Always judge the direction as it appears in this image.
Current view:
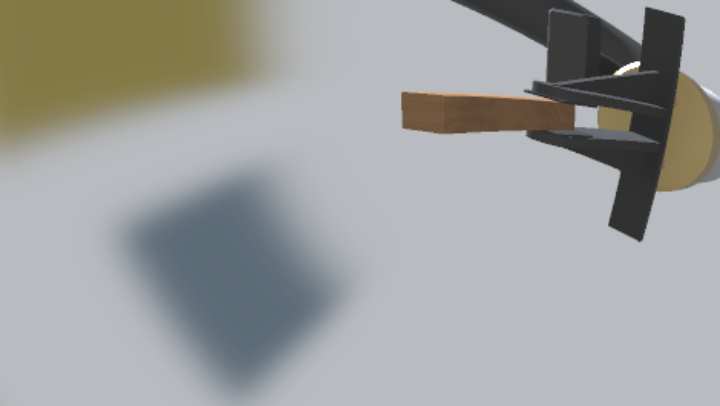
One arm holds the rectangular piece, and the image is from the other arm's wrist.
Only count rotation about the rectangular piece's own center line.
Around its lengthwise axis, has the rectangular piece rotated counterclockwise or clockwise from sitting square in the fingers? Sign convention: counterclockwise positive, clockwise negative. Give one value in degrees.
+7

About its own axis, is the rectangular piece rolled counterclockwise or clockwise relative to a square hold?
Counterclockwise

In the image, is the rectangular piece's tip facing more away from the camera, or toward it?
Toward
